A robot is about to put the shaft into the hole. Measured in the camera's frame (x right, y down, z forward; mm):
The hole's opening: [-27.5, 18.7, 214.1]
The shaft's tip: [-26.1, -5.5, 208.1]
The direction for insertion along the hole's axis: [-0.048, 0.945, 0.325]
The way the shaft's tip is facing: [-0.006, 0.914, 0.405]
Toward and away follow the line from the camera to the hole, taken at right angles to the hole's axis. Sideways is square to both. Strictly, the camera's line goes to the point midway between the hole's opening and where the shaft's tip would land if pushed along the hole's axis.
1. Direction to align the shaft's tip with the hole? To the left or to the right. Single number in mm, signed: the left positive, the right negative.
0
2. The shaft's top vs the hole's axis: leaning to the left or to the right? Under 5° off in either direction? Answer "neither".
neither
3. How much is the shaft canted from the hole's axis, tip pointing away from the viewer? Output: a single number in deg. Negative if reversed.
+5
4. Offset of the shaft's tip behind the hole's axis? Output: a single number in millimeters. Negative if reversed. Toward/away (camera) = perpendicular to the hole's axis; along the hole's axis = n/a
+2
